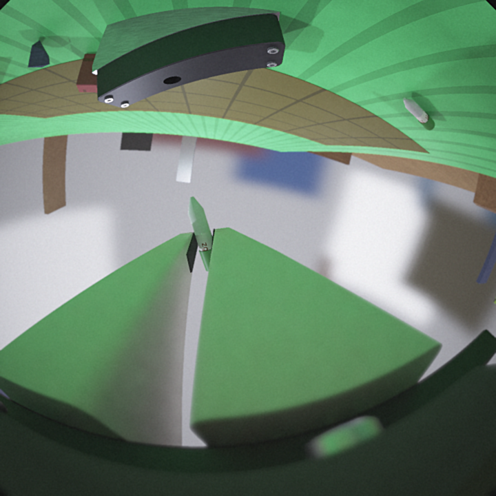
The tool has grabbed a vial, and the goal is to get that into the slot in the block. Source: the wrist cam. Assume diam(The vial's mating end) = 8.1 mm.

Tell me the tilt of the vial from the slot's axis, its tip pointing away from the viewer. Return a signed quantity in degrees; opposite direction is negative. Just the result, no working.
5.3

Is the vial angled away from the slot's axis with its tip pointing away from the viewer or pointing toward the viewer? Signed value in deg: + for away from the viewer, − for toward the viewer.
5.3

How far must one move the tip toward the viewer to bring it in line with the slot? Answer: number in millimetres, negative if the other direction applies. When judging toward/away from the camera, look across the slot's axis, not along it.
0.8

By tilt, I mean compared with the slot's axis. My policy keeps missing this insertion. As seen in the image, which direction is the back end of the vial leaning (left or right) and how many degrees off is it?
Right, 5.1 degrees

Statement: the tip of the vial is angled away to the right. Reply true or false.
false
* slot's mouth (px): [172, 80]
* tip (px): [191, 196]
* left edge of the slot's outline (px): [163, 82]
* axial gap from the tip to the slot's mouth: 61.6 mm
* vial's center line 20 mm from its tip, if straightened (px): [199, 235]
